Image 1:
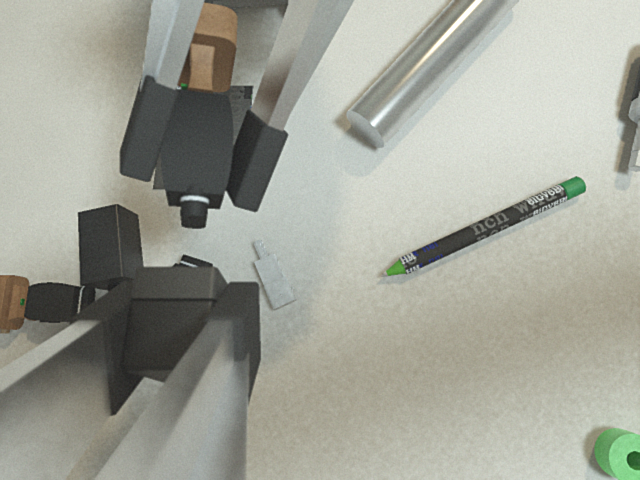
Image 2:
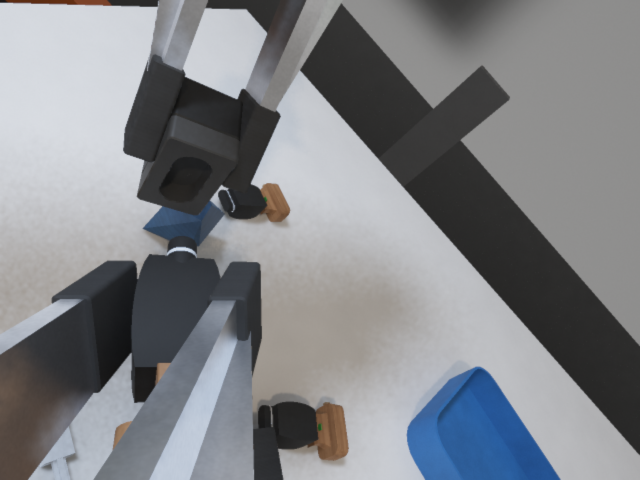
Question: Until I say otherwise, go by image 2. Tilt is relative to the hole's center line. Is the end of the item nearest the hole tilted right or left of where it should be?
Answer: left

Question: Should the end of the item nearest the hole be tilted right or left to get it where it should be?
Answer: right

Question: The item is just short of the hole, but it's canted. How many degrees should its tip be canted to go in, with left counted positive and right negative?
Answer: -3°

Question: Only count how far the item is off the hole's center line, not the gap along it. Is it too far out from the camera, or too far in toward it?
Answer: Too far out from the camera, 7.1 mm.

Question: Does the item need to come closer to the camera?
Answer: Yes.

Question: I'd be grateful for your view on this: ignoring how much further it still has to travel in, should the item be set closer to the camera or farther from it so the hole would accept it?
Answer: closer

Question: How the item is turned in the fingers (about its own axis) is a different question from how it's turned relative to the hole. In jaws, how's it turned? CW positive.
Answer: +16°

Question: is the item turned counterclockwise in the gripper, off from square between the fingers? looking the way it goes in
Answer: no

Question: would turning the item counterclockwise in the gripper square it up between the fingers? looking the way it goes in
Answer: yes

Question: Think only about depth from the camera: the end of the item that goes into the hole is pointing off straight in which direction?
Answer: Away from the camera

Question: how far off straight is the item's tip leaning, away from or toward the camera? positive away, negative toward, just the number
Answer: +12°

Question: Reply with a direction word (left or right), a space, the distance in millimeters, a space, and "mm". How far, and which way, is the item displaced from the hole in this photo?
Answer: right 2.0 mm

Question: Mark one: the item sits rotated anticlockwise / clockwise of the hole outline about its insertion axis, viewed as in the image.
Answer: anticlockwise
